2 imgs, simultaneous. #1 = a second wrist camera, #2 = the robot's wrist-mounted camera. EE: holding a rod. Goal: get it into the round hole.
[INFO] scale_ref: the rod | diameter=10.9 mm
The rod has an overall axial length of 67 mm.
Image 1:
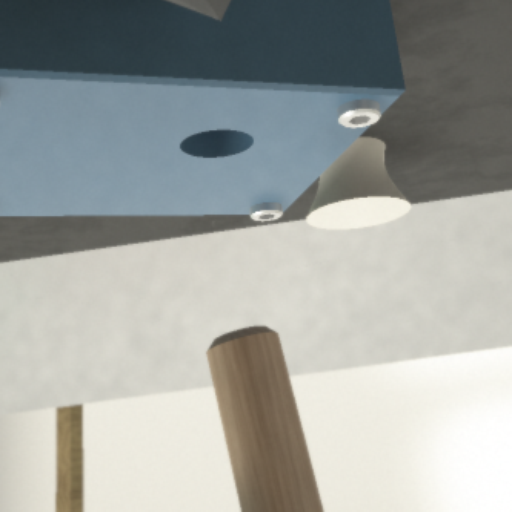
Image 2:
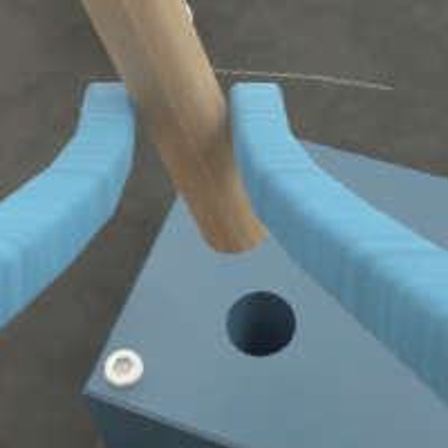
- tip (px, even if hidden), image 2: (238, 227)
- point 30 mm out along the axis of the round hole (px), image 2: (246, 231)
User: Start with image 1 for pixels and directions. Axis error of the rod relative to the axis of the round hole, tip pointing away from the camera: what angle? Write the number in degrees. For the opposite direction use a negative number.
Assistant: 1
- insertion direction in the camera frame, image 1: [-0.11, -0.91, 0.39]
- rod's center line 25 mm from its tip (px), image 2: (194, 132)
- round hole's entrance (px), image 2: (260, 323)
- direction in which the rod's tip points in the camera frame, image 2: [0.27, 0.63, 0.73]
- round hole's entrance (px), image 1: (217, 144)
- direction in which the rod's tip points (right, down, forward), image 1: [-0.26, -0.89, 0.38]
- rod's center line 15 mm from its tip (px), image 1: (265, 439)
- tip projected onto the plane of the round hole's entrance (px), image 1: (224, 145)
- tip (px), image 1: (240, 333)
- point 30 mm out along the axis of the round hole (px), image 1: (231, 333)
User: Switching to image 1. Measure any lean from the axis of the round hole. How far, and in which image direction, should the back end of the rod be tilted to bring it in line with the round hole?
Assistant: 9° to the left
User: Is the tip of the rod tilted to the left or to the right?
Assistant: The tip is tilted to the left.
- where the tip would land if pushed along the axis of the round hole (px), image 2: (253, 319)
